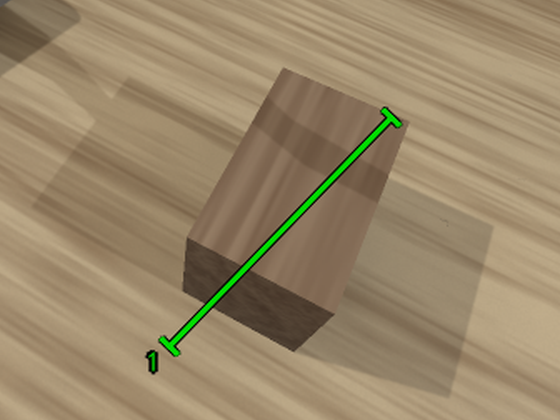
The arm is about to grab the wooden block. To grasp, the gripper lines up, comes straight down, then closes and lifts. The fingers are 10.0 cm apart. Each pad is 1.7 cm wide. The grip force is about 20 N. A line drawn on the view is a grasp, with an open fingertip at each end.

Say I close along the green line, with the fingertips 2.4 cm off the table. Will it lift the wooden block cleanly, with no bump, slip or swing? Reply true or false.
true
